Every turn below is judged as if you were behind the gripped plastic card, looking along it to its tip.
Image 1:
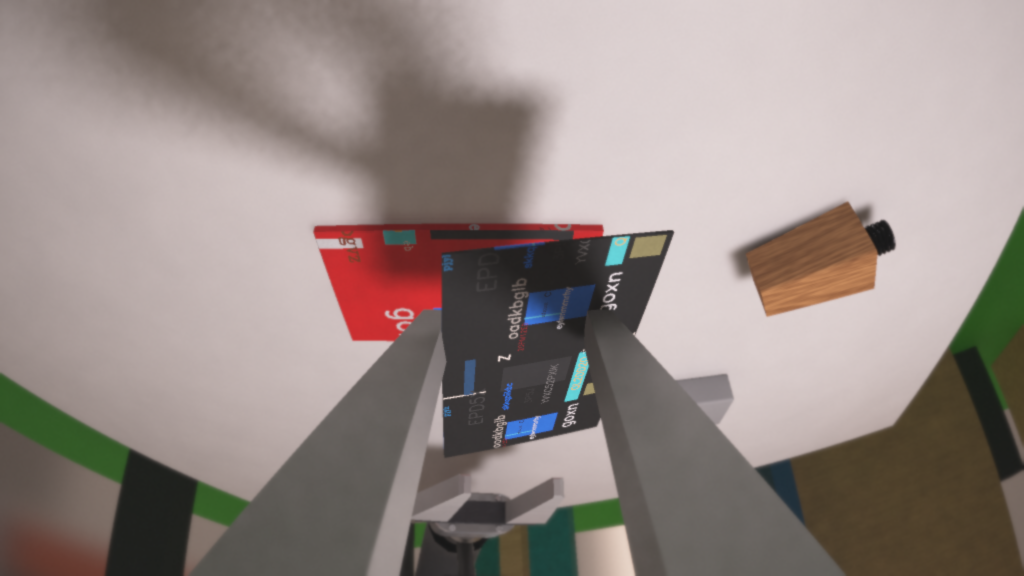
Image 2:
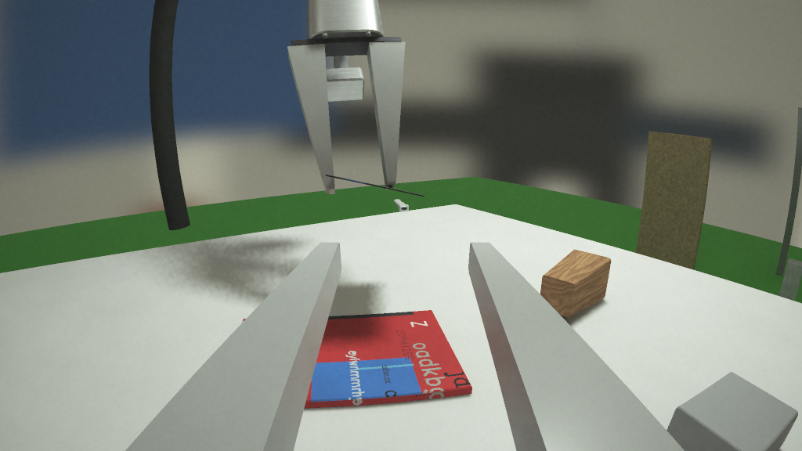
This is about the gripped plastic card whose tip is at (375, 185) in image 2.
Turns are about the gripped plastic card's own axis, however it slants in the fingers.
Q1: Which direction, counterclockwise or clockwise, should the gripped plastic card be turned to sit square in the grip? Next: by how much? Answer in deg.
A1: Clockwise, 16°
